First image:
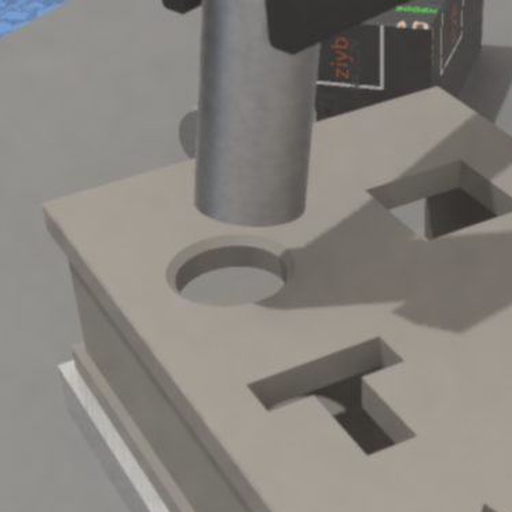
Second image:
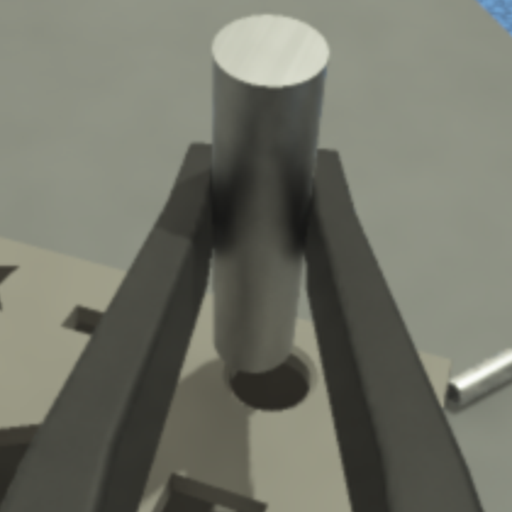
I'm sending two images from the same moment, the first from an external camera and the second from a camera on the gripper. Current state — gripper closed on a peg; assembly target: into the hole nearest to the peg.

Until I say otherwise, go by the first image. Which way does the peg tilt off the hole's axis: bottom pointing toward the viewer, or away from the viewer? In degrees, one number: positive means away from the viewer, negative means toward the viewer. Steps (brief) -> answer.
If it were straight, the peg would be seen about 60° from end-on
It's seen about 68° from end-on
Its top leans 68 - 60 = 8° away from the viewer, so its bottom points toward the viewer
Answer: -8

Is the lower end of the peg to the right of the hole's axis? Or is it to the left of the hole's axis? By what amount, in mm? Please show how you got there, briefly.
Bottom at (249, 204), hole at (230, 269)
Gap along the axis ≈ 13.4 mm
Pushed straight in, it lands at (255, 274)
Its miss has a component of 24.3 px to the right
Scale that way ≈ 5.98 px/mm
Offset = 24.3 / 5.98 = 4.1 mm
Answer: Right, 4.1 mm

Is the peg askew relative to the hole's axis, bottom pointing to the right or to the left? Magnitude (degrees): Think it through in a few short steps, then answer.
Bottom at (249, 204)
20 mm back along its center line: (257, 81)
If it were straight, that would be at (239, 87)
The difference has a component of 19.0 px to the right
At about 6.63 px/mm, that's 19.0 / 6.63 = 2.9 mm
Its top leans asin(2.9 / 20) = 8° that way, so its bottom points to the left
Answer: Left, 8°

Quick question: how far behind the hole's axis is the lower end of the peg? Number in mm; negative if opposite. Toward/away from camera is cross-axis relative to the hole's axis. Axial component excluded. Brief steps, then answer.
The first image: bottom at (249, 204), hole at (230, 269)
The second image: bottom at (253, 336), hole at (270, 374)
Let g be the gap along the axis, d the offset away from the first image's camera, and s the offset to the right in the first image
s ≈ 4.1 mm
In the first image it looks 9.9 mm out along the axis: 0.84 g + 0.55 d - 0.01 s = 9.9
In the second image it looks 7.7 mm out along the axis: 0.67 g - 0.46 d - 0.58 s = 7.7
Solving: g = 13.4 mm, d = -2.4 mm
Answer: -2.4
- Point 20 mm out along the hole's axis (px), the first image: (219, 162)
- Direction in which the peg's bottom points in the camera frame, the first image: [-0.07, 0.85, 0.52]
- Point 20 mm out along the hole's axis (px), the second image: (274, 310)
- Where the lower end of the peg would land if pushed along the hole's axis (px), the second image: (251, 378)
